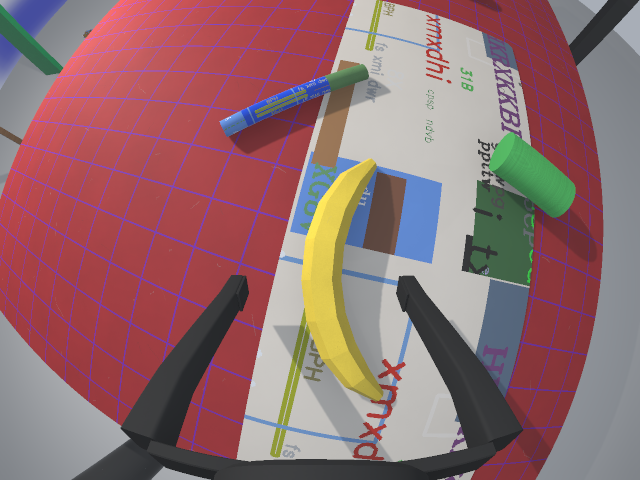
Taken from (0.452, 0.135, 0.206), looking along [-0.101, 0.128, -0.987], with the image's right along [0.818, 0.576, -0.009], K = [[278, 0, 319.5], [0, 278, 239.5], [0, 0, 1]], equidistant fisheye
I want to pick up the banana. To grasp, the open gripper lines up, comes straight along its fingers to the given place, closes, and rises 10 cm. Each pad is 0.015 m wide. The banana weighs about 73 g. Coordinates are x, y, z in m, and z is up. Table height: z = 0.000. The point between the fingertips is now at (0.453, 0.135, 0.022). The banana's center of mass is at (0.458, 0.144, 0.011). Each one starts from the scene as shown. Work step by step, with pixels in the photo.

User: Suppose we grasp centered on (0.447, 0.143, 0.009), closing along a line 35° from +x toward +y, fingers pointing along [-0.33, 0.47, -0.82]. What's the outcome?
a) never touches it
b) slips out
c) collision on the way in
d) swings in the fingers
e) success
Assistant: Open fingertips: (252, 271) and (392, 272)
Their height above the table: 0.009 m
Way in: clear.
The fingers overlap it by 0.024 m from their tips.
Width at the pads: 0.028 m
Once gripped, the pads press on it about 5° from head-on.
Weight: about 73 g
Center of mass: (336, 279)
The pads can hold that.
Answer: e

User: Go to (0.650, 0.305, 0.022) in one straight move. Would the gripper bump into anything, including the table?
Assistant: Path of the gripper's tip: (322, 285) to (586, 245)
Height above the table: 0.022 m to 0.022 m
After 0.040 m, a finger hits the banana at (307, 288).
Answer: Yes.
